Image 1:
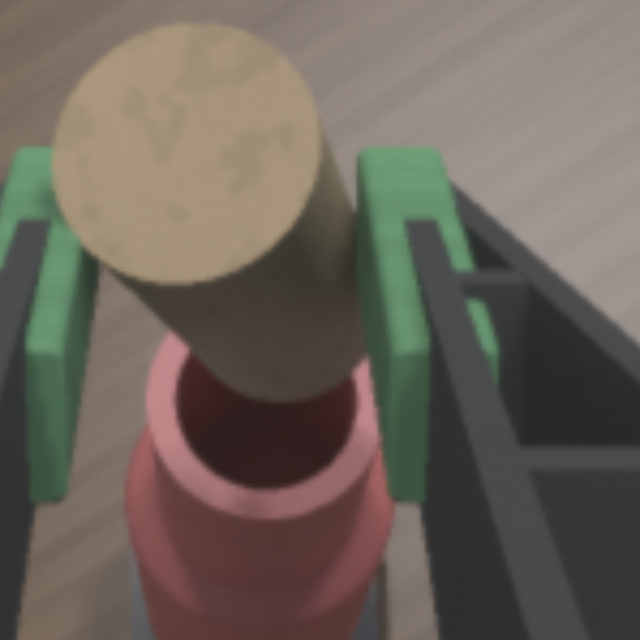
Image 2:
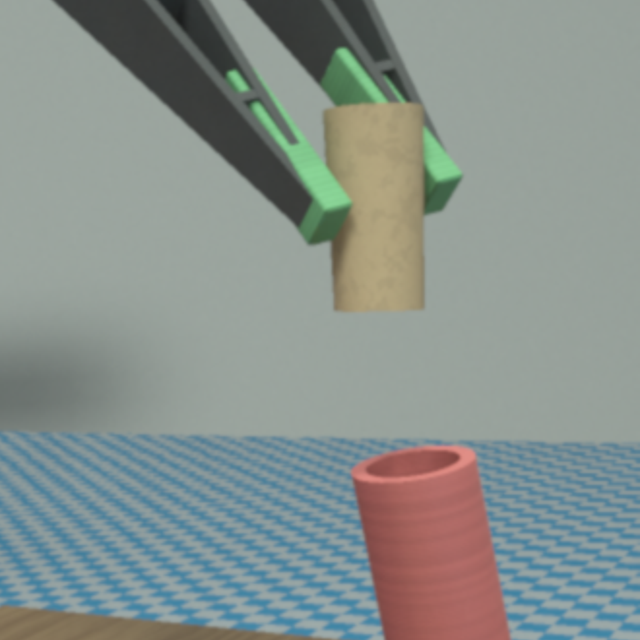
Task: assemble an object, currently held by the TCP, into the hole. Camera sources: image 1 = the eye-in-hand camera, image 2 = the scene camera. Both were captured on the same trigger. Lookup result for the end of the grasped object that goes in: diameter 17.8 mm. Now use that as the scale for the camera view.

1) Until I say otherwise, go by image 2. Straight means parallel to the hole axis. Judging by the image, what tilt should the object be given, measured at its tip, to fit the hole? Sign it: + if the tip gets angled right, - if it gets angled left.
9°

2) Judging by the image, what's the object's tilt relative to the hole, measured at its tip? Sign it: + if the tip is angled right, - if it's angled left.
-9°

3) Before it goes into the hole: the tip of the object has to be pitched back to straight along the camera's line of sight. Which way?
Away from the lens

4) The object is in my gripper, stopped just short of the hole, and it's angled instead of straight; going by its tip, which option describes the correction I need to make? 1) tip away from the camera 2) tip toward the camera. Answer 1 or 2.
1

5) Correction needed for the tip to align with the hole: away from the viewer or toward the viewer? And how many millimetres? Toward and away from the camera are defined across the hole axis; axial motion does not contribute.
1 mm away

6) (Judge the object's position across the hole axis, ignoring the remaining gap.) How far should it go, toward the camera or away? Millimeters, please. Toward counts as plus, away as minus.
-1 mm
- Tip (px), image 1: (285, 305)
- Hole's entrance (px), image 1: (266, 399)
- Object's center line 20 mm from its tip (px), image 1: (238, 233)
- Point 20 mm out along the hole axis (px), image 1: (270, 344)
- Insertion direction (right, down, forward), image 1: [0.00, 0.33, 0.95]
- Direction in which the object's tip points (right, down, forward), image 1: [0.20, 0.31, 0.93]
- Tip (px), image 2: (378, 310)
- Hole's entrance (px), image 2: (412, 463)
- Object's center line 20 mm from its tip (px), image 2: (375, 206)
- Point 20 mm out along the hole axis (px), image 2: (392, 363)
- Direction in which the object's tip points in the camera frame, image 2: [0.03, 1.00, -0.02]
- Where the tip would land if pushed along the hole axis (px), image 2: (409, 465)
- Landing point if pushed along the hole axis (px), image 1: (277, 395)
